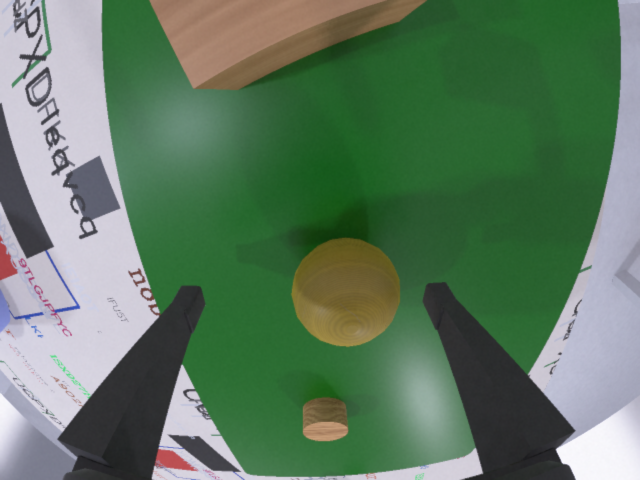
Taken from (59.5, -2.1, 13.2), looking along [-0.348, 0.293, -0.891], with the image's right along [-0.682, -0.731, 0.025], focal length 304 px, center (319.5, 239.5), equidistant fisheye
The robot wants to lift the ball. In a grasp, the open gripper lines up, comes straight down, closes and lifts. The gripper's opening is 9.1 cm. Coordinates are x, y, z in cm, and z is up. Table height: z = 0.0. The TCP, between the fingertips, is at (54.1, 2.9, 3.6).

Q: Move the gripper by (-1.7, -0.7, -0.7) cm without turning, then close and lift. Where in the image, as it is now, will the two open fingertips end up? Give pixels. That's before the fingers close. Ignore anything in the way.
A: (248, 300) and (449, 295)

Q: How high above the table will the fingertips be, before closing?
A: 2.9 cm

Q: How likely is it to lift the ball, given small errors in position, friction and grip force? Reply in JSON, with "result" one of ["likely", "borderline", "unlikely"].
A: {"result": "likely"}
